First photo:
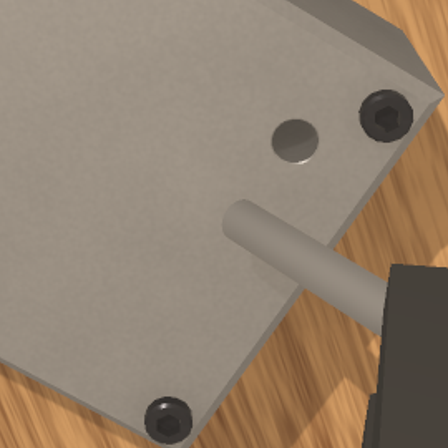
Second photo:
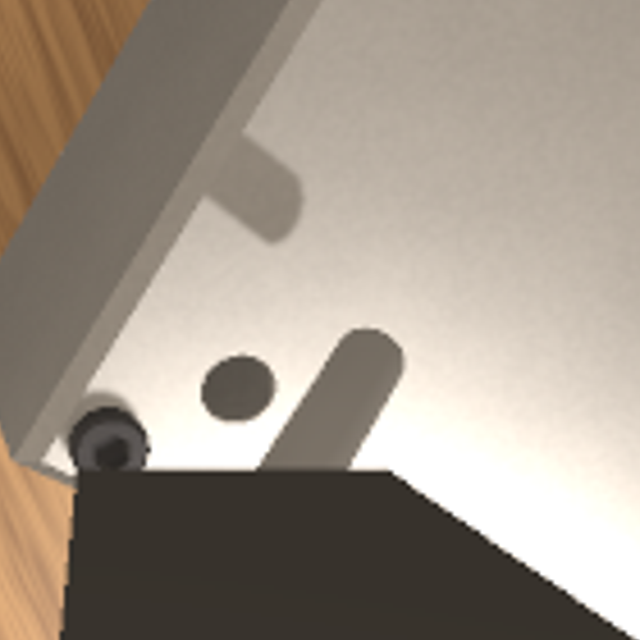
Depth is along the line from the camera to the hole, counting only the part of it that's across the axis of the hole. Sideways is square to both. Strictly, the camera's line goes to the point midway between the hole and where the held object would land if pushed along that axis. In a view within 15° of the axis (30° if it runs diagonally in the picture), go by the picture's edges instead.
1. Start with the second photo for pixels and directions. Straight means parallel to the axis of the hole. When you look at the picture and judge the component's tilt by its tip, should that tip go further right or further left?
The tip should go further left.
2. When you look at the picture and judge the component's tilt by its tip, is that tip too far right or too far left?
The tip is too far right.
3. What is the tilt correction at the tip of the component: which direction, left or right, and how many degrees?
Left, 26.9°
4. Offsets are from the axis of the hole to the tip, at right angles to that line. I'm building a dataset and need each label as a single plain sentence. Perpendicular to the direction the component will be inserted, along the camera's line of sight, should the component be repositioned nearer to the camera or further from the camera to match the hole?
It should be repositioned further from the camera.
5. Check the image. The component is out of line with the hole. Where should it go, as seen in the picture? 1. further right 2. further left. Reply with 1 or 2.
2
